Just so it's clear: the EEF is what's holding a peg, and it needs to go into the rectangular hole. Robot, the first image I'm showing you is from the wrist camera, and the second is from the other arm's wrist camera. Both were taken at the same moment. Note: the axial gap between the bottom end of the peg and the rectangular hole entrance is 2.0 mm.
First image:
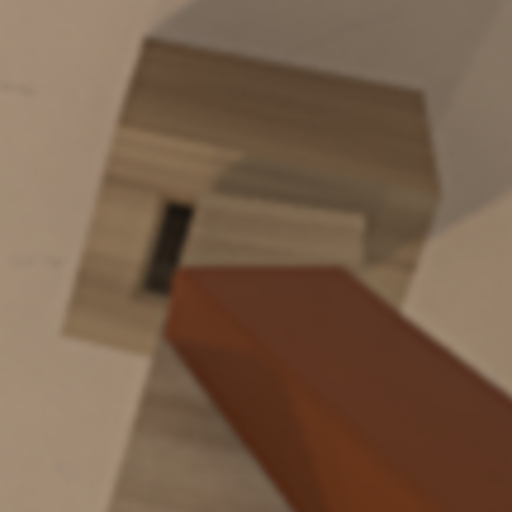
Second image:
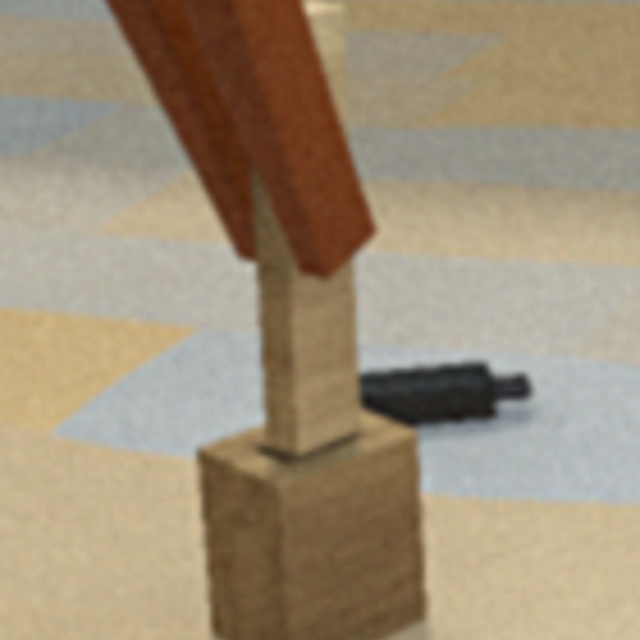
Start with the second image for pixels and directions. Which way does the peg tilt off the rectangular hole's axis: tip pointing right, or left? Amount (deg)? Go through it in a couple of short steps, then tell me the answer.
Tip at (313, 437)
20 mm back along its center line: (307, 300)
If it were straight, that would be at (304, 301)
The difference has a component of 2.6 px right
At about 7.27 px/mm, that's 2.6 / 7.27 = 0.4 mm
Its tail end leans asin(0.4 / 20) = 1° that way, so its tip points left
So: 1 degree left
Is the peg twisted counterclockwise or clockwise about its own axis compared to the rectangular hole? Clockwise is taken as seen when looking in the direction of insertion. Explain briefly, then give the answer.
Across its tip, its midline runs from (282, 449) to (344, 425)
Matched to the rectangular hole, that would run from (279, 448) to (347, 426)
So it's rolled about 6° counterclockwise
So: Counterclockwise
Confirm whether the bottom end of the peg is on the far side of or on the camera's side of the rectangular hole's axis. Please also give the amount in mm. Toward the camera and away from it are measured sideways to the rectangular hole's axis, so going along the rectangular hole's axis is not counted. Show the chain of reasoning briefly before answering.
The second image: tip at (313, 437), rectangular hole at (307, 440)
The first image: tip at (273, 241), rectangular hole at (240, 269)
Let g be the gap along the axis, d the offset away from the second image's camera, and s the offset to the right in the second image
s ≈ 0.9 mm
In the second image it looks 0.3 mm out along the axis: 0.92 g + 0.39 d = 0.3
In the first image it looks 2.3 mm across the axis (right is positive): -0.73 d - 0.68 s = 2.3
Solving: g = 2.0 mm, d = -4.0 mm
So: 4.0 mm to the camera's side
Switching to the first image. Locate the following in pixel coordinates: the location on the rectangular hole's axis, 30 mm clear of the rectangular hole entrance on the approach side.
(225, 428)
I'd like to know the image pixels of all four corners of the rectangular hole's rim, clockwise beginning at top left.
(167, 203), (345, 243), (314, 335), (141, 294)
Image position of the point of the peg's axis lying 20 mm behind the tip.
(255, 342)
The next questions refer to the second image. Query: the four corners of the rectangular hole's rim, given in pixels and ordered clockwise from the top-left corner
(250, 446), (327, 418), (363, 433), (286, 462)
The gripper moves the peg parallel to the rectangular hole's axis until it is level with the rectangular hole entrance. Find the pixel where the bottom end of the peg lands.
(314, 450)
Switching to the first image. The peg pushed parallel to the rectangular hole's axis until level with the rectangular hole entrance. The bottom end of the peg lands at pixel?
(274, 233)
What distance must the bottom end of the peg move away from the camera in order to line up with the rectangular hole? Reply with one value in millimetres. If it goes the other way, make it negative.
3.3
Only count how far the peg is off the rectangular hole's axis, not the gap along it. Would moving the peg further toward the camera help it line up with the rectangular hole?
No
